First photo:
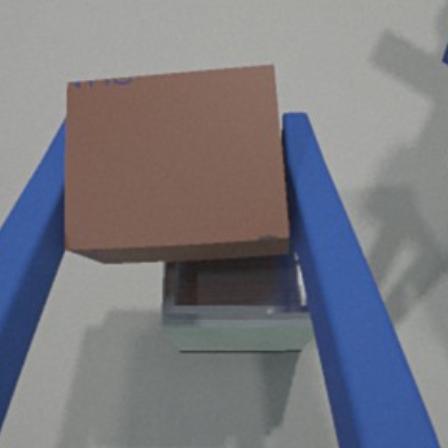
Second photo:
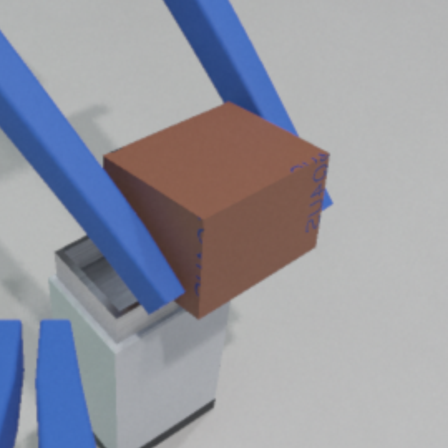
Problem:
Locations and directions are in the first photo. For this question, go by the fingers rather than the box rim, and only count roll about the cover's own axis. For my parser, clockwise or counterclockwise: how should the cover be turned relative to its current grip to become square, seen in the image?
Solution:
clockwise
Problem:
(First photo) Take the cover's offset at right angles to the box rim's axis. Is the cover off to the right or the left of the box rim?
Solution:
It's off to the left.
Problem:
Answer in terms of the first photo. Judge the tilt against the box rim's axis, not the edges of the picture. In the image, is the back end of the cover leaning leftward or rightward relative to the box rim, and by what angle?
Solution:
Leftward, 5°
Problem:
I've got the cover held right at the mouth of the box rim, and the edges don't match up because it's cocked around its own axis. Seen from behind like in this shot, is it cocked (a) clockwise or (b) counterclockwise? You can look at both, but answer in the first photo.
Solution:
b
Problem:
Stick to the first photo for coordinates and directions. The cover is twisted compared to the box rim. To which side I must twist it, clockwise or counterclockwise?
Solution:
Clockwise
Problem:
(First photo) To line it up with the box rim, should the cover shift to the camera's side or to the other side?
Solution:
the camera's side
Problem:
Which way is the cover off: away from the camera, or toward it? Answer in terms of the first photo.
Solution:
away
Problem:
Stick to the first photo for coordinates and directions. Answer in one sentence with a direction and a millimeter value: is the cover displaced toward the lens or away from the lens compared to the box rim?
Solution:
It is displaced 14.5 mm away from the lens.
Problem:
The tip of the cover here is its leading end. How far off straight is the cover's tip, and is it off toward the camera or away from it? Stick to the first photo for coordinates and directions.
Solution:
8°, away from the camera
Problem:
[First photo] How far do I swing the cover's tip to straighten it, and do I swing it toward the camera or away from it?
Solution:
8°, toward the camera
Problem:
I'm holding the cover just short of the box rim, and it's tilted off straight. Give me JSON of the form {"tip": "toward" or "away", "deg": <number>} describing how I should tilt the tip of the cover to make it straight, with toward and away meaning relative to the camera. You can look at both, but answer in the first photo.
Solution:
{"tip": "toward", "deg": 8}
